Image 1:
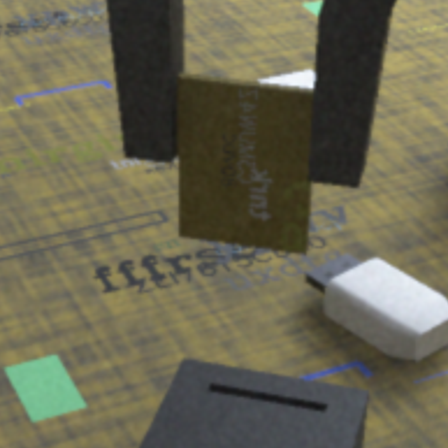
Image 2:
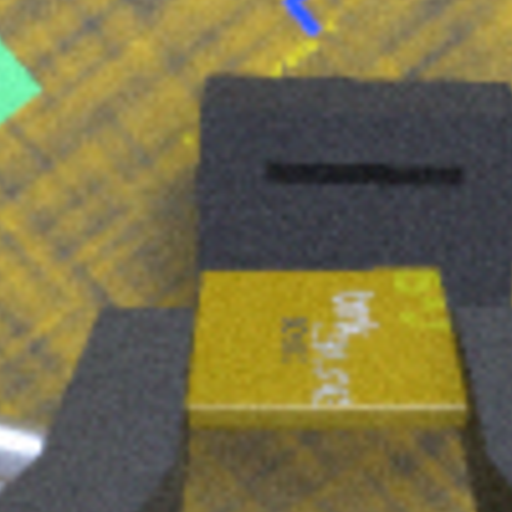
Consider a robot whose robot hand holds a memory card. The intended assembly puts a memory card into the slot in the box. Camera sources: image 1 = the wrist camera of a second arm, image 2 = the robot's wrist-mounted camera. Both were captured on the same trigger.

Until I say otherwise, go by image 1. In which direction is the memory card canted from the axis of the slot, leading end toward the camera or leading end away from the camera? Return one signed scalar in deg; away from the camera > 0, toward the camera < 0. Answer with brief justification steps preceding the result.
Leading end at [243, 243]
30 mm back along its center line: [247, 93]
If it were straight, that would be at [246, 92]
The difference has a component of 1.0 px toward the camera
At about 2.59 px/mm, that's 1.0 / 2.59 = 0.4 mm
Its tail end leans asin(0.4 / 30) = 1° that way, so its leading end points away from the camera
Final answer: 1
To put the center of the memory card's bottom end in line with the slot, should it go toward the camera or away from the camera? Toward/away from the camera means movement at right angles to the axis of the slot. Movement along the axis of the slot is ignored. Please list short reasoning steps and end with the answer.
Image 1: leading end at [243, 243], slot at [267, 397]
Image 2: leading end at [320, 279], slot at [363, 174]
Let g be the gap along the axis, d the offset away from image 1's camera, and s the offset to the right in image 1
s ≈ -5.5 mm
In image 1 it looks 28.3 mm out along the axis: 0.77 g + 0.63 d + 0.01 s = 28.3
In image 2 it looks 10.1 mm out along the axis: 0.31 g - 0.95 d - 0.07 s = 10.1
Solving: g = 35.7 mm, d = 1.4 mm
Final answer: toward
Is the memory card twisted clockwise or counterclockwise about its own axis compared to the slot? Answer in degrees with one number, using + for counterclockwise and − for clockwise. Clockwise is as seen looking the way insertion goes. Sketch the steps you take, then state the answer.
Across its leading end, its midline runs from [180, 234] to [307, 252]
Matched to the slot, that would run from [181, 233] to [306, 253]
So it's rolled about 2° counterclockwise
Final answer: 2
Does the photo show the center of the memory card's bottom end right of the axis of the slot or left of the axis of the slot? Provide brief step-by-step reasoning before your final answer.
Leading end at [243, 243], slot at [267, 397]
Gap along the axis ≈ 35.4 mm
Pushed straight in, it lands at [239, 391]
Its miss has a component of 27.3 px left
Scale that way ≈ 4.93 px/mm
Offset = 27.3 / 4.93 = 5.5 mm
Final answer: left
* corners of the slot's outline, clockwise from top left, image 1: [210, 383], [328, 404], [325, 412], [206, 390]
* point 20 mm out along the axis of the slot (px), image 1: [270, 316]
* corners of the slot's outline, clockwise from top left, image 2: [262, 162], [463, 166], [462, 187], [262, 182]
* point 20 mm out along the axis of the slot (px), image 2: [369, 230]
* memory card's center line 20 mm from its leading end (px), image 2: [324, 360]
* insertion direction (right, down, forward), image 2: [0.00, -0.18, 0.98]
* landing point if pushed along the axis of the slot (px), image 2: [316, 172]
